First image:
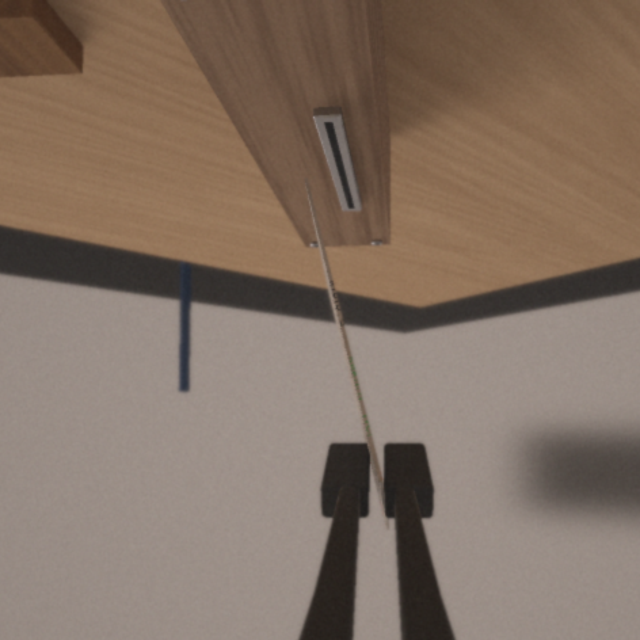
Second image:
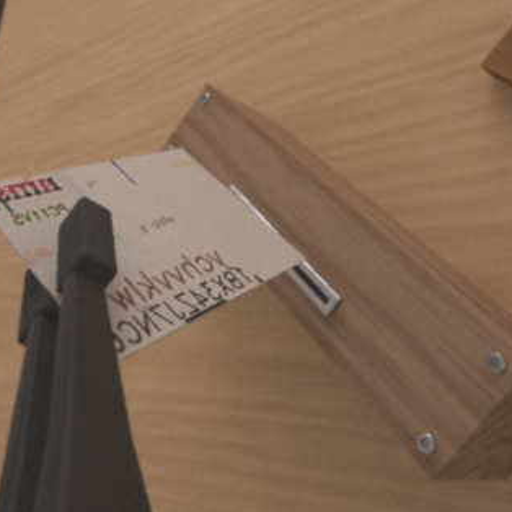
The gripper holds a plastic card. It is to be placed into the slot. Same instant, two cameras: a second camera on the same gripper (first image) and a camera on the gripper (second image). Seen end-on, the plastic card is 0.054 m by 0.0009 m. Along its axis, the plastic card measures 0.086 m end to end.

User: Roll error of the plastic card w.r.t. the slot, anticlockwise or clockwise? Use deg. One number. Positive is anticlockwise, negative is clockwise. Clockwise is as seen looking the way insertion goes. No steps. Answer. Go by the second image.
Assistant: -3
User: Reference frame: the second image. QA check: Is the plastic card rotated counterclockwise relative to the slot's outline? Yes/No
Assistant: No
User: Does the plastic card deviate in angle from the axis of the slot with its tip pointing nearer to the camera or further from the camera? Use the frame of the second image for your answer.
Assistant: Further
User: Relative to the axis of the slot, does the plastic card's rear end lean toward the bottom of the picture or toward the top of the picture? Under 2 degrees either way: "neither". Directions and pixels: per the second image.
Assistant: Down
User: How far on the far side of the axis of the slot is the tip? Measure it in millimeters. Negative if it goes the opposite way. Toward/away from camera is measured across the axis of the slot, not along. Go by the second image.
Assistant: 2.0
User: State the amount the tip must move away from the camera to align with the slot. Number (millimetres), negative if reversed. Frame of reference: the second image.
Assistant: -2.0
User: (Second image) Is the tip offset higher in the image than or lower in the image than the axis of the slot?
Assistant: Higher
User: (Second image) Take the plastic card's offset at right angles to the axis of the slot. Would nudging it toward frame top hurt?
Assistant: Yes
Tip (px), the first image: (319, 244)
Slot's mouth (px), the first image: (341, 172)
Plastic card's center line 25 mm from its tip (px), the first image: (335, 309)
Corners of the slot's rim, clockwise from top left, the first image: (323, 122), (332, 122), (354, 208), (348, 208)
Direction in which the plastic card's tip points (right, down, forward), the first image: [-0.21, -0.88, 0.42]
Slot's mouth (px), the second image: (273, 243)
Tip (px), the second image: (239, 200)
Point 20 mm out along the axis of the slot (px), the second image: (234, 229)
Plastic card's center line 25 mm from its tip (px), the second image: (194, 215)
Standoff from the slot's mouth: 20.4 mm
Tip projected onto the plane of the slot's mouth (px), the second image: (277, 216)
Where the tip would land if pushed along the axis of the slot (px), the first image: (320, 181)
